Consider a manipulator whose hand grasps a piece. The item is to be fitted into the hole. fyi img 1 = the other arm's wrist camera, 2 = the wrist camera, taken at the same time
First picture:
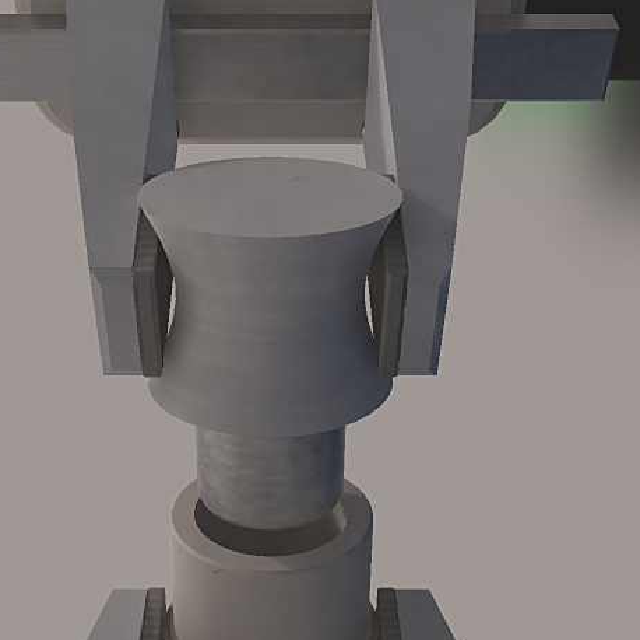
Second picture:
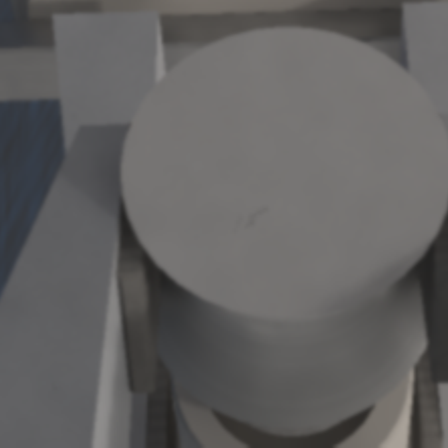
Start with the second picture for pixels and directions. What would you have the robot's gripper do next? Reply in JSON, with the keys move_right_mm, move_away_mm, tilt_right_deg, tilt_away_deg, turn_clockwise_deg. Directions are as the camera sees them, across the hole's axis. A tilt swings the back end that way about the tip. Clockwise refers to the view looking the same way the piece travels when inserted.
{"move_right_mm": -0.1, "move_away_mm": 0.0, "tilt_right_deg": 0, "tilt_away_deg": 0, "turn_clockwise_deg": 0}
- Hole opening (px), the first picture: [271, 511]
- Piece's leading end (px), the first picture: [270, 490]
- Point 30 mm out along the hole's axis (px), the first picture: [271, 288]
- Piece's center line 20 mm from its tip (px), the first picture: [270, 344]
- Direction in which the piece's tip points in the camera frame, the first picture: [0.00, 0.89, 0.46]
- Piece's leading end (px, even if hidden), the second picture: [292, 353]
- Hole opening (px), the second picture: [291, 365]
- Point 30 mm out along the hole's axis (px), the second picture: [287, 225]
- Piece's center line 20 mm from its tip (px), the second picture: [289, 262]
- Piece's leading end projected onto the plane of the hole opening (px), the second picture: [292, 365]
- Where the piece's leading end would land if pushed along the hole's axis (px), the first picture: [270, 511]
